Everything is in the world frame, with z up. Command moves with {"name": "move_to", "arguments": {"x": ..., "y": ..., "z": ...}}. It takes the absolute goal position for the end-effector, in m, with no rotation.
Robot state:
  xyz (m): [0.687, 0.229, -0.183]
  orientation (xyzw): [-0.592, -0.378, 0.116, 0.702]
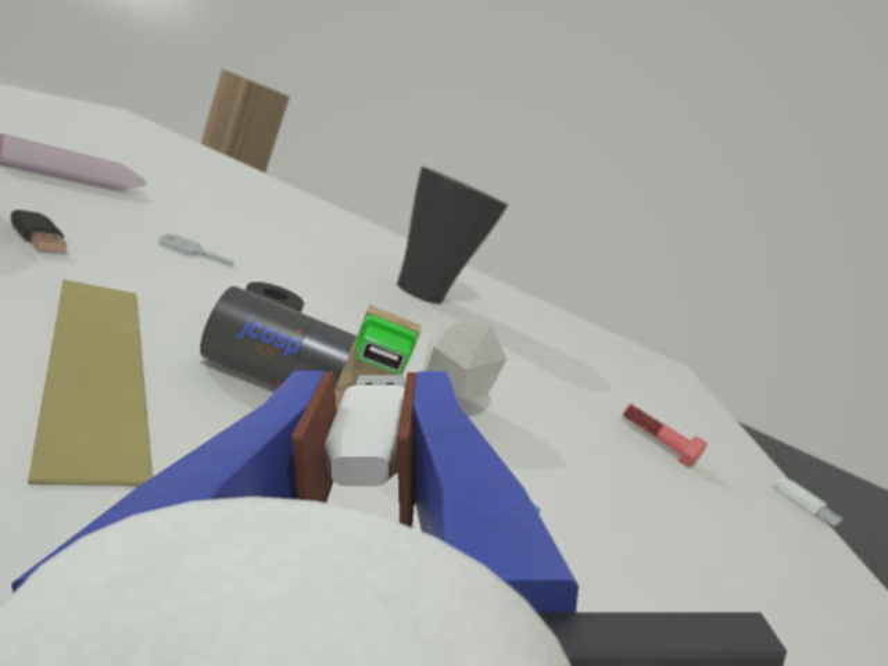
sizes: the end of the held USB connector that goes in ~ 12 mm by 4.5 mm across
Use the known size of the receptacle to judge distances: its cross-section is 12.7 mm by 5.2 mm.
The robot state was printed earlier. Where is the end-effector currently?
[0.687, 0.229, -0.183]
